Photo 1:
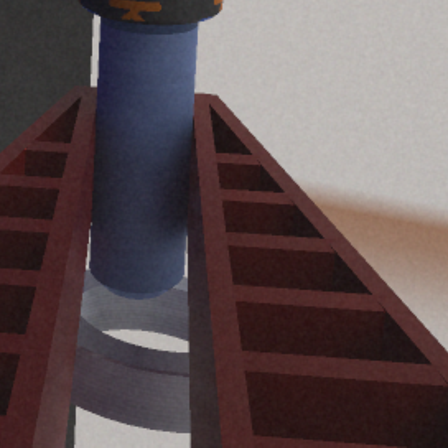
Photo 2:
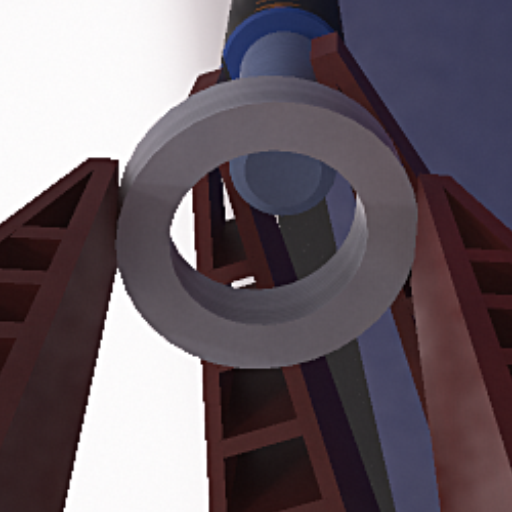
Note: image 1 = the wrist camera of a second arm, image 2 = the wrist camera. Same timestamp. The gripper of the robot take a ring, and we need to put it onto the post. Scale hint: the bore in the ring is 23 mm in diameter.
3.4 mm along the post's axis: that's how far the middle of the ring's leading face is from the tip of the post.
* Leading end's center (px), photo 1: (158, 314)
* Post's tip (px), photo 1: (136, 281)
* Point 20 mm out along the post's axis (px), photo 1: (129, 413)
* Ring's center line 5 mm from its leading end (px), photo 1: (153, 351)
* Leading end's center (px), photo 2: (262, 207)
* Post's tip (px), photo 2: (282, 170)
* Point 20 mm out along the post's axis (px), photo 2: (282, 244)
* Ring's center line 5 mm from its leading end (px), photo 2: (267, 230)
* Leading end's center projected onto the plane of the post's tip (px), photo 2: (262, 195)
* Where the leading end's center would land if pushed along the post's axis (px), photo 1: (159, 291)

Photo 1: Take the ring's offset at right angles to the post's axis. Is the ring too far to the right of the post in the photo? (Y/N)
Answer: Y

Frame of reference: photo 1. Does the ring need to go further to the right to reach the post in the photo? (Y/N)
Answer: N

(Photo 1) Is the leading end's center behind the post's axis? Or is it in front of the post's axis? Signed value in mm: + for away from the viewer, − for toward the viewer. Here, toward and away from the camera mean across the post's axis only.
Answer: -2.2

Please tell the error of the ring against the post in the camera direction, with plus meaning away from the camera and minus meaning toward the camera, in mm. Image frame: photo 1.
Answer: -2.2 mm

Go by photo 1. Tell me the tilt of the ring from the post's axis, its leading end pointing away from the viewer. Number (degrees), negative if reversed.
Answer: 10

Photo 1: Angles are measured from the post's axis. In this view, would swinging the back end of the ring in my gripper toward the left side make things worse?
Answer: Yes

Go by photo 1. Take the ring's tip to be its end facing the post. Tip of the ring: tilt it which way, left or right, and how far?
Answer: 5° to the left
